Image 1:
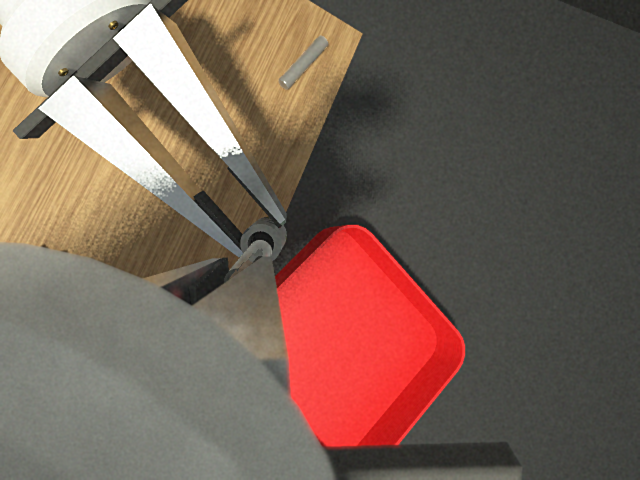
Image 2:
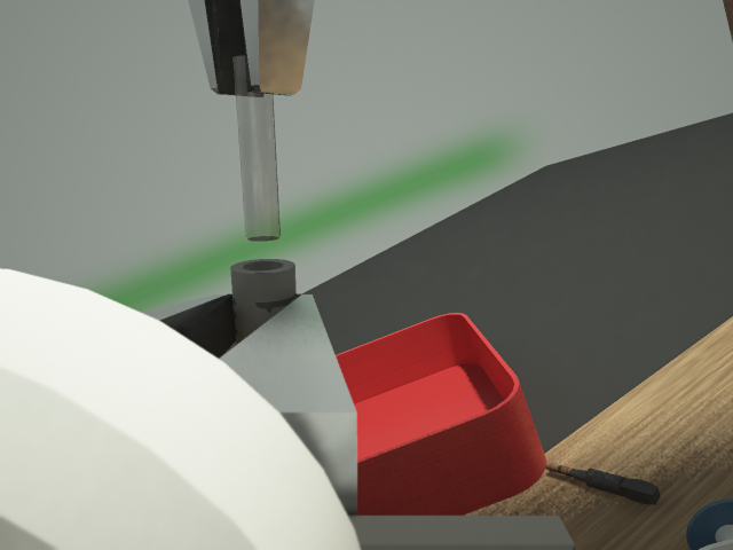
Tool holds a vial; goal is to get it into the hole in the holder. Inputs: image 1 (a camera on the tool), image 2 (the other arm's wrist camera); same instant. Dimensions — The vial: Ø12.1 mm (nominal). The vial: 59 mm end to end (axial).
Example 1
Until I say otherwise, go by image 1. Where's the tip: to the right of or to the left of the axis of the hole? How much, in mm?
Right, 1.3 mm
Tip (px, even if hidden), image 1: (260, 251)
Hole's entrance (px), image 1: (260, 244)
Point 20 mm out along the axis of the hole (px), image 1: (254, 252)
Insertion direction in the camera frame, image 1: [0.01, -0.18, 0.98]
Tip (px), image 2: (263, 238)
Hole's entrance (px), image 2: (263, 265)
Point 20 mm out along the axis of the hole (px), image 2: (259, 209)
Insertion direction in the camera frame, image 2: [0.00, 0.97, 0.25]
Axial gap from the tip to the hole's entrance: 9.3 mm
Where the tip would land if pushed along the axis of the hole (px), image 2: (264, 264)
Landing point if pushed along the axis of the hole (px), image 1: (263, 247)

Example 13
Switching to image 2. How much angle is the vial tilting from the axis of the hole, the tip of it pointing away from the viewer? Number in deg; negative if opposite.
-1

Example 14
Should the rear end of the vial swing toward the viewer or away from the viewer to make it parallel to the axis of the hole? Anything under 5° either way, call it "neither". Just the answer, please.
neither
